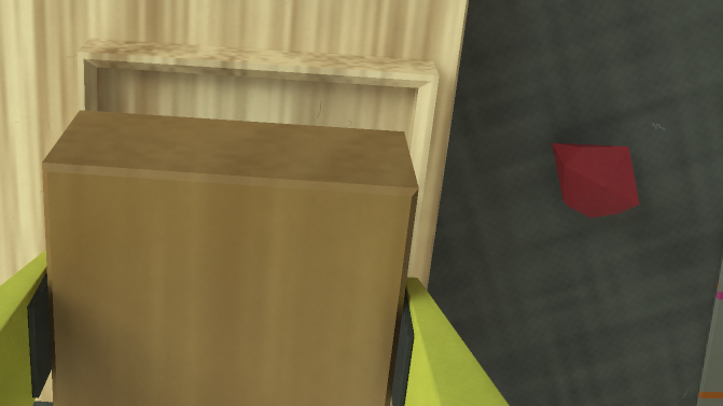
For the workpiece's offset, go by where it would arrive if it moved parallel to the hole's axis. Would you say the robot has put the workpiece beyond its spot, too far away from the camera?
No
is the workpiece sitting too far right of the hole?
no
